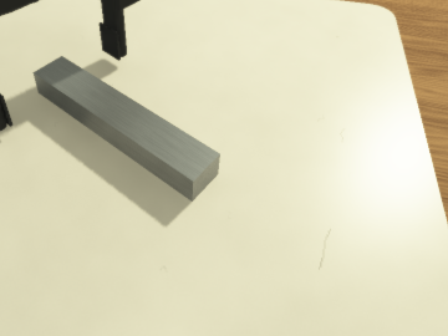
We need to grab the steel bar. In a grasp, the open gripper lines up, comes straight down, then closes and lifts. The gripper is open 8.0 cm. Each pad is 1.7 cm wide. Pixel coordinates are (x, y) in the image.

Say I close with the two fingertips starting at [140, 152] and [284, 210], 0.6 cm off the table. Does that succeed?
No.
